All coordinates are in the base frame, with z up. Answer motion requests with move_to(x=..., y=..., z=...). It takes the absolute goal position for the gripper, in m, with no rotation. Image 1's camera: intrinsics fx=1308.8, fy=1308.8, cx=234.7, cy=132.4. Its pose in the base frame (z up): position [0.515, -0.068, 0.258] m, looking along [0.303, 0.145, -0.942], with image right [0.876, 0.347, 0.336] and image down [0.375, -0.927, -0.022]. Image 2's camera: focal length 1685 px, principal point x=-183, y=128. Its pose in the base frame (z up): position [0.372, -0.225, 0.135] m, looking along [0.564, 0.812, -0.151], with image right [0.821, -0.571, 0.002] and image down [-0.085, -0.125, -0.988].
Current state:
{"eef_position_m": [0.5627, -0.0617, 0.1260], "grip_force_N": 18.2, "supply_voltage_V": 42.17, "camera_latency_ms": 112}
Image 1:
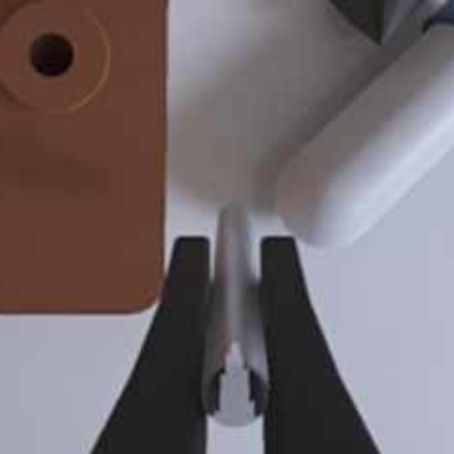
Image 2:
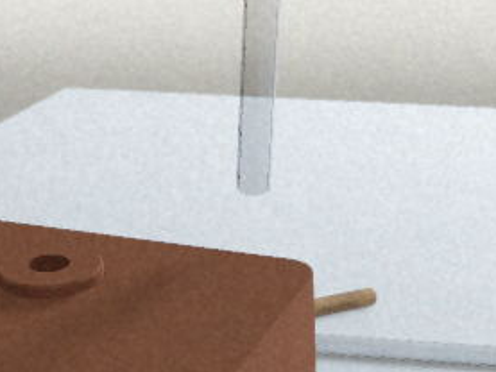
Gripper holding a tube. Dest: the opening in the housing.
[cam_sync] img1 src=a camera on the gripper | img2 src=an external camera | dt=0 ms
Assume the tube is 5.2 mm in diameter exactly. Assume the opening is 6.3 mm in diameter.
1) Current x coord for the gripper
0.5627 m
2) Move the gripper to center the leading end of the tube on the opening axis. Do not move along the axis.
move_to(x=0.5312, y=-0.0491, z=0.1202)
